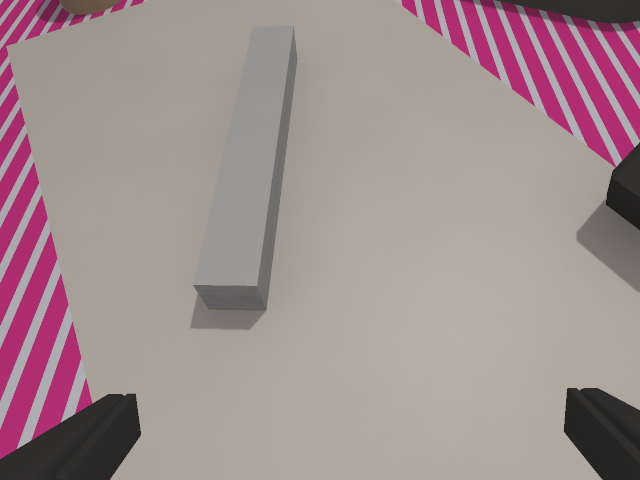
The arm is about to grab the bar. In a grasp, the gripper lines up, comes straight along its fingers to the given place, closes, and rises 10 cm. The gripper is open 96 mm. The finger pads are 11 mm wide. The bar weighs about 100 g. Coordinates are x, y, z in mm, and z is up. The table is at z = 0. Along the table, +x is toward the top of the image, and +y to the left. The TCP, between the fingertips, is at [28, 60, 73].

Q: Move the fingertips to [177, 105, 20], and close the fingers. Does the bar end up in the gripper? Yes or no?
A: Yes
